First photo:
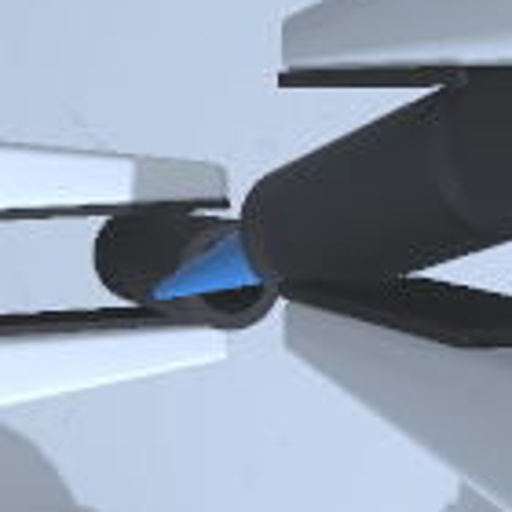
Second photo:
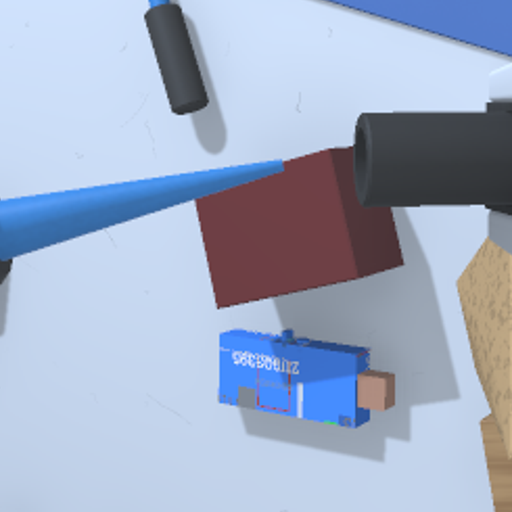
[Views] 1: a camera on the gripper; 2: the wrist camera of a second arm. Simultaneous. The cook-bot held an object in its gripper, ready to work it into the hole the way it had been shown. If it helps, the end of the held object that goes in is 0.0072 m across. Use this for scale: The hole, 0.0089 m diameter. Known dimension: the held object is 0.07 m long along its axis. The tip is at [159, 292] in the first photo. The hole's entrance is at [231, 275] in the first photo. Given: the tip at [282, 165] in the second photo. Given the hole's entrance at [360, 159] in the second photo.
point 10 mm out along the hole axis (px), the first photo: [261, 282]
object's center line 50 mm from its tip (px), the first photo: [379, 202]
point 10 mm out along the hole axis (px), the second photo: [287, 160]
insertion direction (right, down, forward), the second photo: [0.98, 0.00, 0.21]
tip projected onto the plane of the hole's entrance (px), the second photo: [378, 163]
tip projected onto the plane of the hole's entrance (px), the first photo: [129, 283]

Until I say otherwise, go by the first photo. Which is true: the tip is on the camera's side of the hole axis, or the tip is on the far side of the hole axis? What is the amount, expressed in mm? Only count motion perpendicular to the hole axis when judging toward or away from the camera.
camera's side, 12 mm

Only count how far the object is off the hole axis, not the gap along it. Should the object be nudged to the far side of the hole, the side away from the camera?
Yes

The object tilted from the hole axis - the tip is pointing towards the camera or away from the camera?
towards

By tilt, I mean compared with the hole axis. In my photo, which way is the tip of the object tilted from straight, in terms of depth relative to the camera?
Toward the camera

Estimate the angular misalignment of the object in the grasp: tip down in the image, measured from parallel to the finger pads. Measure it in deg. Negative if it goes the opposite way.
+14

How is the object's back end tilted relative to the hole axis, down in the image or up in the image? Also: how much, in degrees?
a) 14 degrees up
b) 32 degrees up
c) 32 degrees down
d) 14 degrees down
a

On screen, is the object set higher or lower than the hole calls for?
lower
